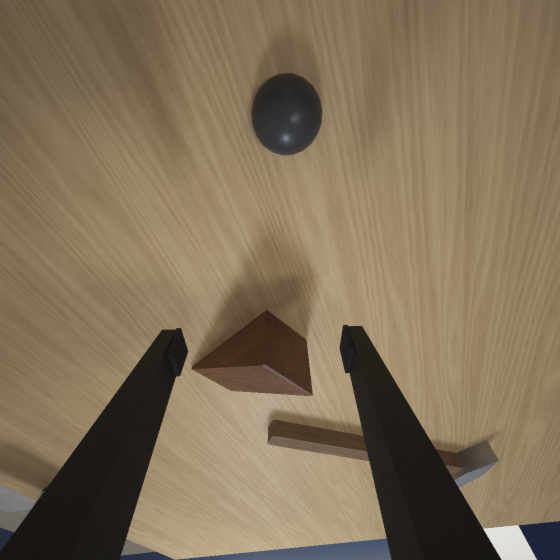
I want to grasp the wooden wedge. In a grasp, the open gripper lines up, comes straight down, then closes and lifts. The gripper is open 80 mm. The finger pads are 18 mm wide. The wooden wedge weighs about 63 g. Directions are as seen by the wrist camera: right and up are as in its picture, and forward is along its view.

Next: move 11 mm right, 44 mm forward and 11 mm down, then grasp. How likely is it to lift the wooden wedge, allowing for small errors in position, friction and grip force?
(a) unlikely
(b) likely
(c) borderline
a

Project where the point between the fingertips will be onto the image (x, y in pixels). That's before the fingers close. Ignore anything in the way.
[283, 340]

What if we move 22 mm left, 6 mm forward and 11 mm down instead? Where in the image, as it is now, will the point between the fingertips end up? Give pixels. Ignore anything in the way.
[221, 355]

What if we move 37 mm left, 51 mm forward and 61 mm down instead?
[214, 410]
